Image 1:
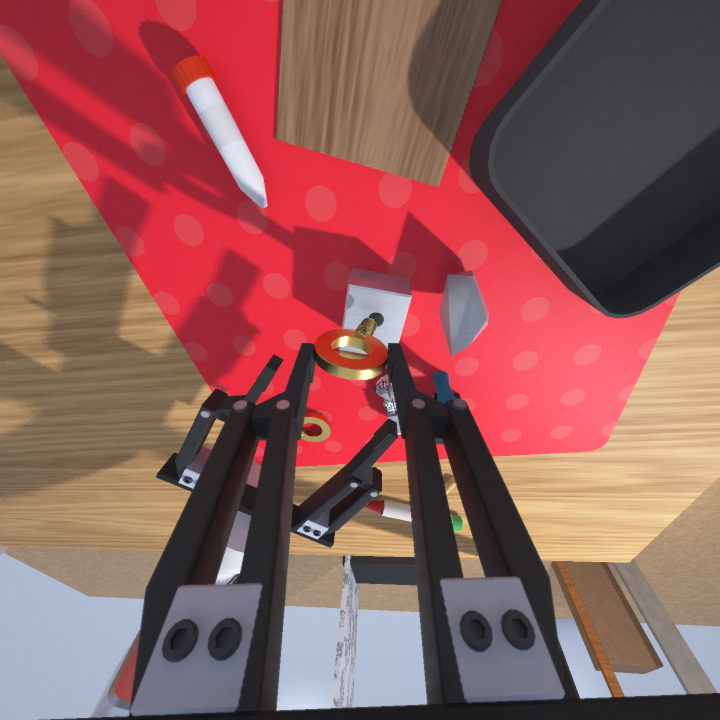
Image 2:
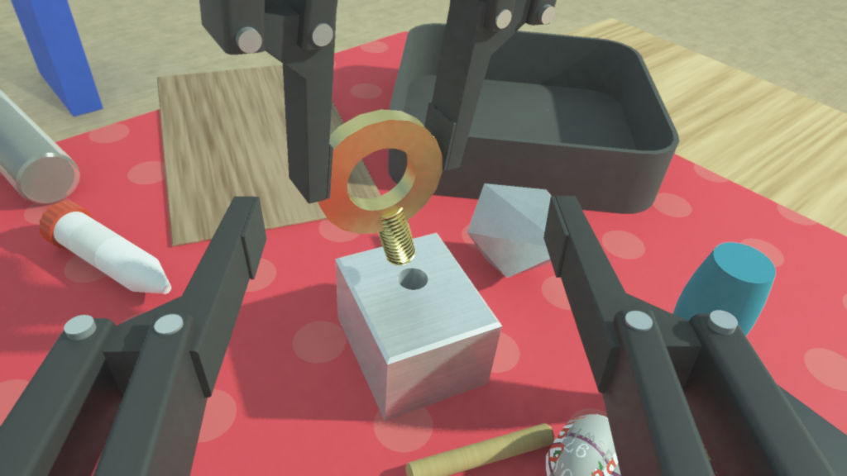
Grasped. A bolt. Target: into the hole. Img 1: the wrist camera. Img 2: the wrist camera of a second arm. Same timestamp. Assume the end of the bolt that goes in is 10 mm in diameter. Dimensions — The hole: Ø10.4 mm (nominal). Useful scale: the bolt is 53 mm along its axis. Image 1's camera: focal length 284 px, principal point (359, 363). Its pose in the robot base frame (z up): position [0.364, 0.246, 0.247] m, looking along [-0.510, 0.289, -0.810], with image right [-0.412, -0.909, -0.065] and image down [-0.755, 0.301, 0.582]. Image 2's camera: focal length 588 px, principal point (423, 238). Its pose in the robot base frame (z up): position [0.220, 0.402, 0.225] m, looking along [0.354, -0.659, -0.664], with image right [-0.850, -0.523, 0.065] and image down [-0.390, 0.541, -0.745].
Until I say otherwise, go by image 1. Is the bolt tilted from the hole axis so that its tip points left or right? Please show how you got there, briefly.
Tip at (369, 324)
50 mm back along its center line: (340, 368)
If it were straight, that would be at (365, 376)
The difference has a component of 25.0 px left
At about 2.16 px/mm, that's 25.0 / 2.16 = 11.6 mm
Its tail end leans asin(11.6 / 50) = 13° that way, so its tip points right
Answer: Right

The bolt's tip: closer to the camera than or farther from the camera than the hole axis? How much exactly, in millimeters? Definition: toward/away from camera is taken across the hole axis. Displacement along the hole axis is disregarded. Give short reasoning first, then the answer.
Image 1: tip at (369, 324), hole at (375, 319)
Image 2: tip at (401, 255), hole at (412, 278)
Let g be the gap along the axis, d the offset away from image 1's camera, and s the offset to the right in image 1
s ≈ -4.0 mm
In image 1 it looks 3.3 mm out along the axis: 0.45 g + 0.89 d + 0.02 s = 3.3
In image 2 it looks 7.3 mm out along the axis: 0.7 g - 0.59 d + 0.41 s = 7.3
Solving: g = 11.2 mm, d = -1.9 mm
Answer: Closer, 1.9 mm

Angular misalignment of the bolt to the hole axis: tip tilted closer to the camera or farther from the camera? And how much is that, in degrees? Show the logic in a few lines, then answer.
Tip at (369, 324)
50 mm back along its center line: (340, 368)
If it were straight, that would be at (365, 376)
The difference has a component of 4.4 px closer to the camera
At about 1.72 px/mm, that's 4.4 / 1.72 = 2.6 mm
Its tail end leans asin(2.6 / 50) = 3° that way, so its tip points farther from the camera
Answer: Farther, 3°

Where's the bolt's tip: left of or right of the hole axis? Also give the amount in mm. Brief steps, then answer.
Tip at (369, 324), hole at (375, 319)
Gap along the axis ≈ 11.2 mm
Pushed straight in, it lands at (369, 316)
Its miss has a component of 6.2 px left
Scale that way ≈ 1.57 px/mm
Offset = 6.2 / 1.57 = 3.9 mm
Answer: Left, 3.9 mm

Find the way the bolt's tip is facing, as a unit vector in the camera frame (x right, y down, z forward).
[0.29, -0.51, 0.81]

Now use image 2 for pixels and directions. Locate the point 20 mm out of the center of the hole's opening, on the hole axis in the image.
(416, 234)

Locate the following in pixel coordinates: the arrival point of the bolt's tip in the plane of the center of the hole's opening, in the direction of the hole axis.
(399, 279)

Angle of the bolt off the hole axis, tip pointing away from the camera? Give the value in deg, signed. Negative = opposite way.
5
